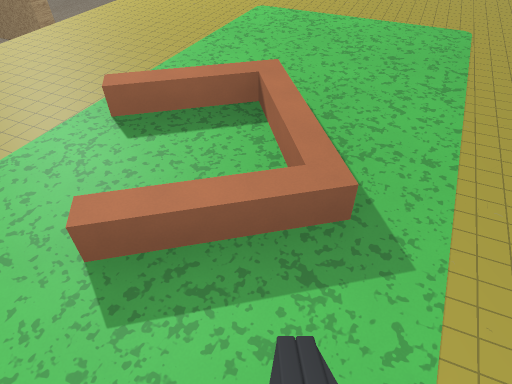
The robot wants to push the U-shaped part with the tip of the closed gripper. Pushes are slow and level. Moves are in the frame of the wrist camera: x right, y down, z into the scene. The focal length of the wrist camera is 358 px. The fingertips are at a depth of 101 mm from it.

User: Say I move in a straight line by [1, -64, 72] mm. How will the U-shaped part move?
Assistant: It slides, and turns counterclockwise by about 10° (seen from above).

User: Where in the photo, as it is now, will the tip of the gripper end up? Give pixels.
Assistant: [281, 149]

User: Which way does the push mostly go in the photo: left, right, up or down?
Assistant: up

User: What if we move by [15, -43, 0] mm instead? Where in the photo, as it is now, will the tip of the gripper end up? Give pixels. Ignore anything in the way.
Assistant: [347, 193]

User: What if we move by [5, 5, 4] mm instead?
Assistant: [312, 358]

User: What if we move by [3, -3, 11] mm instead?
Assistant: [301, 321]
